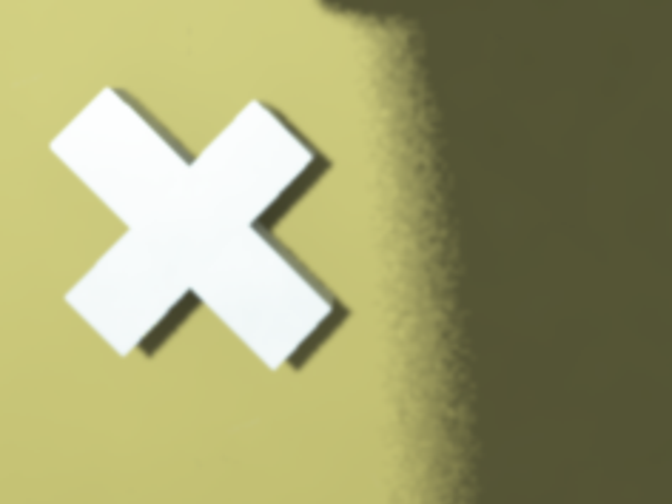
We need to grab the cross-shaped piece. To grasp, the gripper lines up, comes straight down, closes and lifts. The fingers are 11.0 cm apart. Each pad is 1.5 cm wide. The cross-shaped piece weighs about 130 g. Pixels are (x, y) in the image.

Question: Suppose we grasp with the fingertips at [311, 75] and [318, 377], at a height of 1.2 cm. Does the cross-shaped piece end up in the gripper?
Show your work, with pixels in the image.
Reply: Way in: clear.
The fingers overlap it by 1.6 cm from their tips.
They meet a corner or a slope.
That's too steep for friction to hold.
Answer: No
